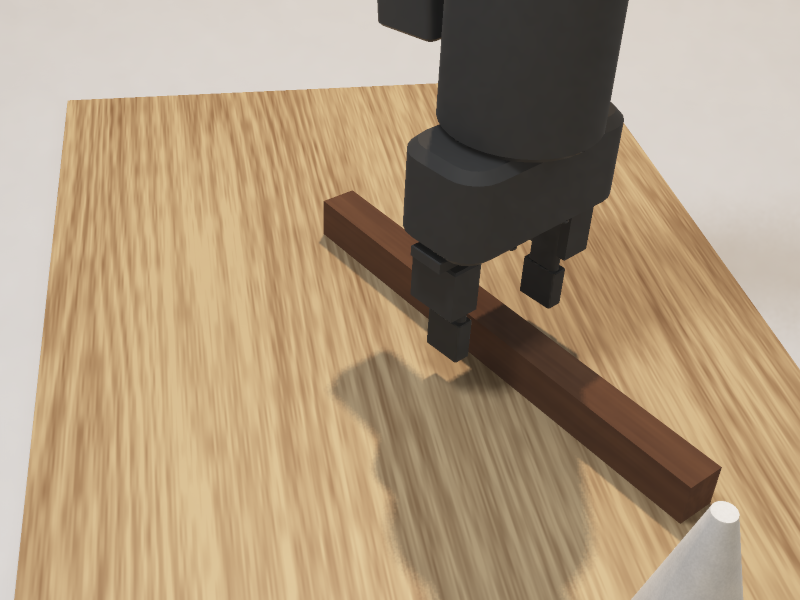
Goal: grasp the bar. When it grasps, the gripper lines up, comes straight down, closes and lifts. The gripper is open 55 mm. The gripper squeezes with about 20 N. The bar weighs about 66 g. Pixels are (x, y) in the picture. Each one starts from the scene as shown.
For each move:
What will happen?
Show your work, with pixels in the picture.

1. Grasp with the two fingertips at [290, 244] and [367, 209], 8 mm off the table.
Way in: clear.
The fingers overlap it by 14 mm from their tips.
Width at the pads: 19 mm
Once gripped, the pads press on it head-on.
Weight: about 66 g
Center of mass: [492, 333], 124 mm horizontally from the middle of where it's gripped
The pads can hold that.
Answer: It's held firmly, and lifts cleanly.

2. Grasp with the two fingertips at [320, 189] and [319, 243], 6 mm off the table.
Way in: clear.
The fingers overlap it by 16 mm from their tips.
They only catch its edge, so the first finger pushes it aside.
Answer: A finger catches its edge, and pushes it aside.

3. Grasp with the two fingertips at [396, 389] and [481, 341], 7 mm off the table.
Way in: a finger hits the bar at [499, 328].
Answer: A finger hits the bar on the way in.
